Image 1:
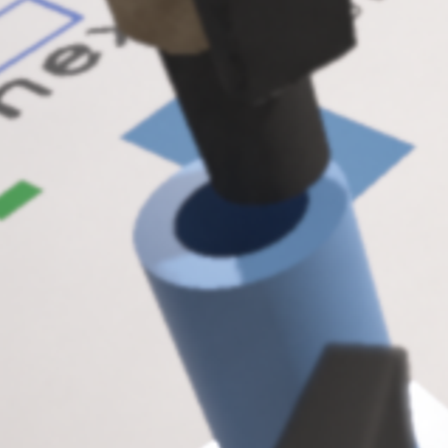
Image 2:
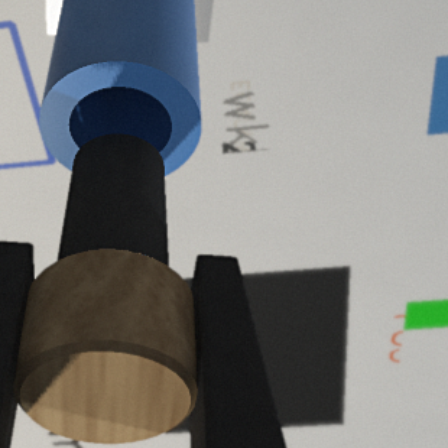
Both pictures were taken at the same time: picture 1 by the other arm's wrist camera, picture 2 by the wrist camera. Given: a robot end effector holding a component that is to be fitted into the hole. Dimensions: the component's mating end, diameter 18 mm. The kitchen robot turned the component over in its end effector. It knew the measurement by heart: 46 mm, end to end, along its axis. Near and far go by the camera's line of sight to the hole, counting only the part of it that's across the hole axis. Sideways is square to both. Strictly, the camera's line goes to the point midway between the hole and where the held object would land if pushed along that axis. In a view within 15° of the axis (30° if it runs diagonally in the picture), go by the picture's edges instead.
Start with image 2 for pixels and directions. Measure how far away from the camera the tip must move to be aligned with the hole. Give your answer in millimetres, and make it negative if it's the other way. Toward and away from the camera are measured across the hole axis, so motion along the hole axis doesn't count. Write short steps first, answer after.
Image 2: tip at x=118, y=168, hole at x=120, y=127
Image 1: tip at x=271, y=165, hole at x=241, y=211
Let g be the gap along the axis, d the offset away from image 2's camera, and s the offset to the right in image 2
s ≈ 0.2 mm
In image 2 it looks 7.5 mm out along the axis: 0.65 g + 0.76 d = 7.5
In image 1 it looks 5.7 mm across the axis (right is positive): 0.94 d - 0.34 s = 5.7
Solving: g = 4.4 mm, d = 6.1 mm
So: -6.1
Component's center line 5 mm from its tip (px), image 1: x=262, y=139
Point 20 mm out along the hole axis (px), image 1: x=204, y=101
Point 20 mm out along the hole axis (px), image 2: x=114, y=207
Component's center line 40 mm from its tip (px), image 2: x=107, y=362
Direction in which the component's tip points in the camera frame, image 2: [0.01, -0.62, 0.79]
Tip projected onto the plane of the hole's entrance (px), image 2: x=119, y=152
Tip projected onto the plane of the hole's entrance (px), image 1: x=278, y=188
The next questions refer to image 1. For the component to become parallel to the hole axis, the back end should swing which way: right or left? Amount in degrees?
0 degrees
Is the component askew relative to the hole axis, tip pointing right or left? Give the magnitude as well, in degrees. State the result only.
0 degrees
